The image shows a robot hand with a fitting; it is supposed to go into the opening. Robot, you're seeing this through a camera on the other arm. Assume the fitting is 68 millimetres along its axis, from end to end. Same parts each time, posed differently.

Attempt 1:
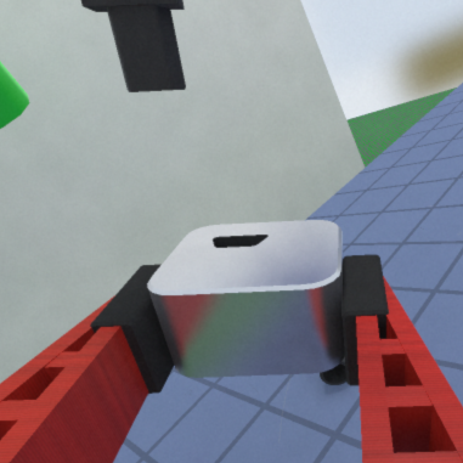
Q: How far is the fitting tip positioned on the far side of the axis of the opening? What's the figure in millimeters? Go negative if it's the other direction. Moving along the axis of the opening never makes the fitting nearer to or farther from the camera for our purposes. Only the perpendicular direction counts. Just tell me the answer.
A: +9.3

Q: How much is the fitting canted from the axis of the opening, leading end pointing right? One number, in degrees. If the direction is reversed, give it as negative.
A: -2

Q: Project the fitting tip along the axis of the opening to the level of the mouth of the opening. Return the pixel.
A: [191, 233]

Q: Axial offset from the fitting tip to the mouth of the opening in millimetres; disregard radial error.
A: 28.5 mm

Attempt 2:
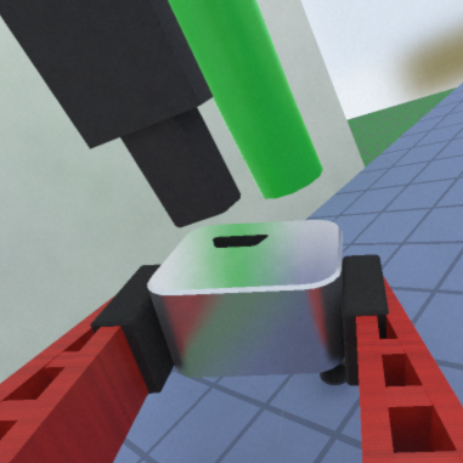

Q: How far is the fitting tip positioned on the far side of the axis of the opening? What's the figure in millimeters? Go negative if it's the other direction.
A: -23.9

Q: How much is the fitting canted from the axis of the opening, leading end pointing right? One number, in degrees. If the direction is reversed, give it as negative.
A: +16

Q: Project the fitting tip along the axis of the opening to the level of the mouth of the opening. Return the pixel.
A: [225, 301]

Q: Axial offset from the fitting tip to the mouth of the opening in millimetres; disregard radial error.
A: 14.6 mm
